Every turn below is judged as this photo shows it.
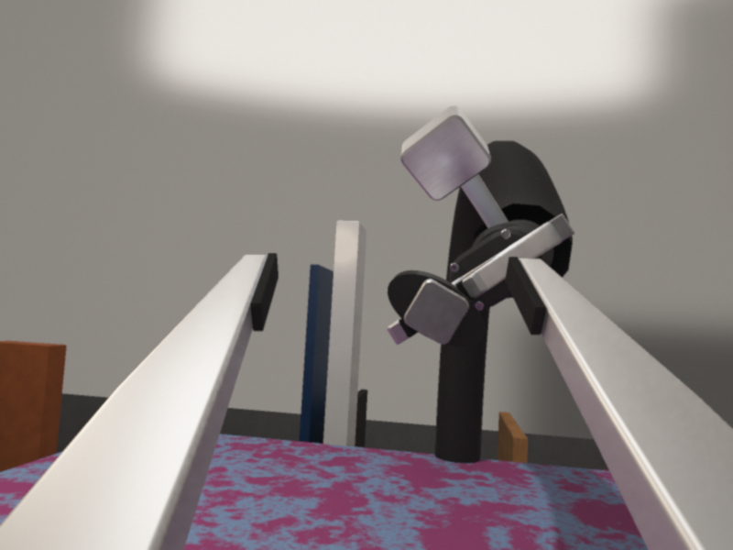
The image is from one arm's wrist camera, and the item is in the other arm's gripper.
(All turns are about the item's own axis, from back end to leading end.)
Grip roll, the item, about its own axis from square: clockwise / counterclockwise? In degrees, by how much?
counterclockwise, 25°

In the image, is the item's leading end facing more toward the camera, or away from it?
toward

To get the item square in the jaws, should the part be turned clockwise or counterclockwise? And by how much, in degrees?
clockwise, 25°
